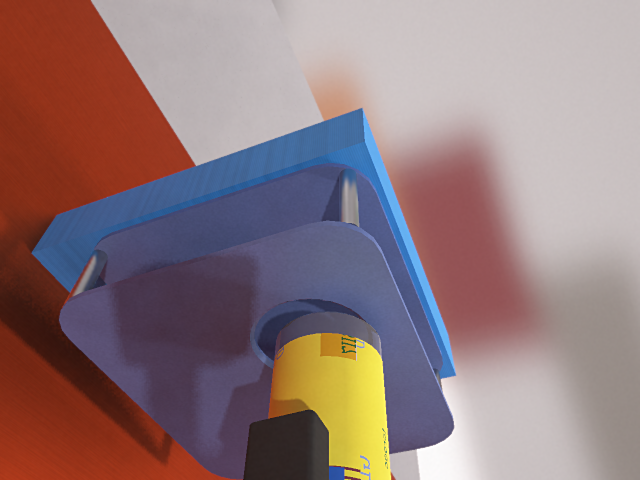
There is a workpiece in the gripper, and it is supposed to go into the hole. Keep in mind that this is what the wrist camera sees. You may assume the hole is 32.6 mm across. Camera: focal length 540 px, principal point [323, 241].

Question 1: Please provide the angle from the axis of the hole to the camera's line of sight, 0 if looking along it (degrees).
50°
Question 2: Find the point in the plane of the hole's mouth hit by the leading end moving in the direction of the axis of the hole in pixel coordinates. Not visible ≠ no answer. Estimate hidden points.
[328, 337]
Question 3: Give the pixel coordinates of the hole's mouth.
[311, 341]
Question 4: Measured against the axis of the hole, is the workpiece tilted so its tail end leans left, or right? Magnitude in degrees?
0°
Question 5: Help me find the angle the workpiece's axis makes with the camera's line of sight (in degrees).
53°
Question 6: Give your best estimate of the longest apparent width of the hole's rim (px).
114 px
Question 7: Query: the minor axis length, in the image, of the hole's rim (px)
75 px
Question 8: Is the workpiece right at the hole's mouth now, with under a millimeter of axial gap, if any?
Yes
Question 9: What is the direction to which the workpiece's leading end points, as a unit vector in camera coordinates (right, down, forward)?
[0.02, -0.68, 0.73]
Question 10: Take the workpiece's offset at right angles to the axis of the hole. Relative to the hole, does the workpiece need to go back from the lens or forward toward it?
Back from the lens, 2.0 mm.
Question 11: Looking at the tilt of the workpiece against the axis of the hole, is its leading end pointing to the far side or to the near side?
Near side
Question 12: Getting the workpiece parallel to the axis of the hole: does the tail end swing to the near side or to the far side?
Near side
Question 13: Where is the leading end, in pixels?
[328, 340]
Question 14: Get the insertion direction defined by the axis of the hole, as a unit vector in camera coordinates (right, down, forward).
[0.02, -0.64, 0.77]
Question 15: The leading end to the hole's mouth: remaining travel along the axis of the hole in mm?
0.8 mm
